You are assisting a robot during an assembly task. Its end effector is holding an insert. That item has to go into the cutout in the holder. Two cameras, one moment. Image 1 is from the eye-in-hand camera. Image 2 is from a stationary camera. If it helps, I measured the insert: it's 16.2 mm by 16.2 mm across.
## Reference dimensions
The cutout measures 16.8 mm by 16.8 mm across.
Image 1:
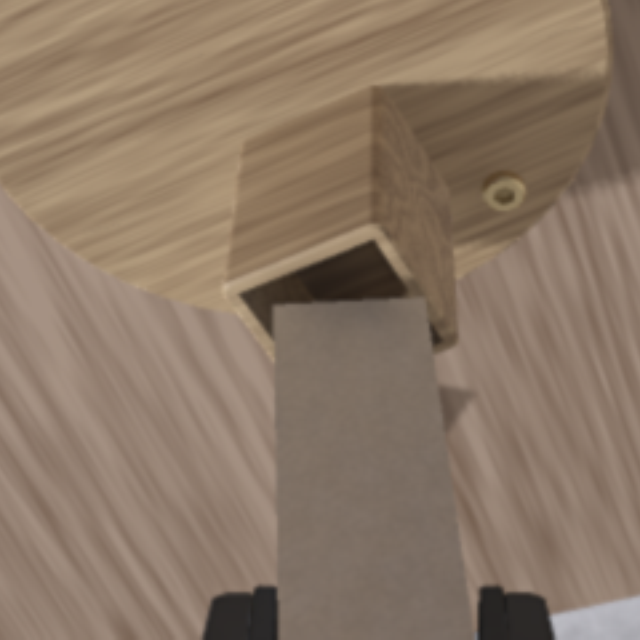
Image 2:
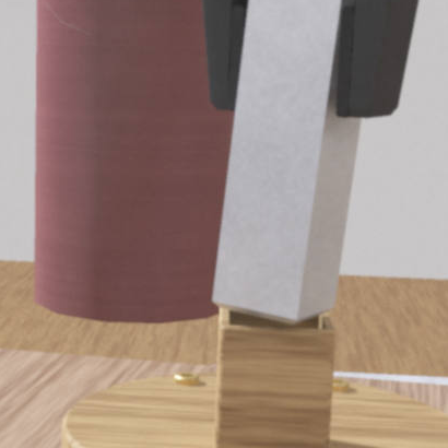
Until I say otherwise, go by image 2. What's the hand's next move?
Tilt the insert's back end 5° to the left, pivoting on its tip. Twist it 28° anticlockwise, as seen from its back end. Shift the insert 0.5 mm to the right and 3.2 mm further from the camera. Then guide it straight in.
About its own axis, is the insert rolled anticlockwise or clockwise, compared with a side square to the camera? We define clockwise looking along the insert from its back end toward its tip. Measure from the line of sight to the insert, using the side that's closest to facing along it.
Clockwise
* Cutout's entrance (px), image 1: [341, 318]
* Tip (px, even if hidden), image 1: [349, 351]
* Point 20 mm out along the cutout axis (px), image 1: [337, 465]
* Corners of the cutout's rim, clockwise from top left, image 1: [237, 293], [373, 238], [444, 341], [311, 392]
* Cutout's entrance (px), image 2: [275, 316]
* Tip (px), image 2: [273, 310]
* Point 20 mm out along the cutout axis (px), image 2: [281, 206]
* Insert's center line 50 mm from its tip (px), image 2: [311, 22]
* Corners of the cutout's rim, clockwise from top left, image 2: [228, 305], [319, 308], [326, 329], [229, 325]
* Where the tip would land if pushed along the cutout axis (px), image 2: [272, 320]
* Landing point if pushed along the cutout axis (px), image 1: [349, 339]
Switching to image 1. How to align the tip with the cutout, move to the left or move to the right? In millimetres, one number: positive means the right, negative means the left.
-1.0
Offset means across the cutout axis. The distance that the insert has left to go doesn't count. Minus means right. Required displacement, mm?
1.0 mm
